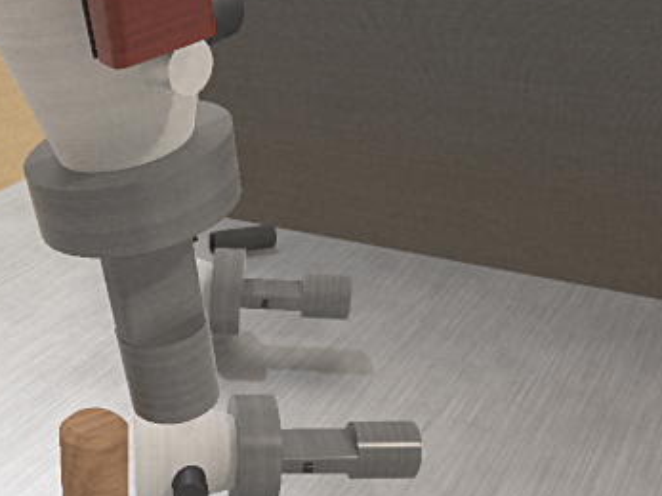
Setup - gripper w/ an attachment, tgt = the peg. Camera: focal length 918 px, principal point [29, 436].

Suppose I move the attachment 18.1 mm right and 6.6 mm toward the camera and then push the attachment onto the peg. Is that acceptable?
Not yet. That move goes the wrong way. Tilt the attachment's rear end 11° right and 5° away from the camera, pivoting on its leading end. Shift the attachment 18.1 mm left and 6.6 mm toward the camera. Then push it straight on.
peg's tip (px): [93, 421]
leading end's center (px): [175, 397]
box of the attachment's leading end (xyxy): [132, 372, 220, 425]
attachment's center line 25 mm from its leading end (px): [156, 302]
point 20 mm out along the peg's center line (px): [91, 340]
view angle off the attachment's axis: 54°
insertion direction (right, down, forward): [0.06, 0.83, 0.55]
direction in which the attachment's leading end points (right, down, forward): [0.25, 0.77, 0.59]
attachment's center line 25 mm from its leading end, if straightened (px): [179, 295]
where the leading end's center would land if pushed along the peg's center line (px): [175, 405]
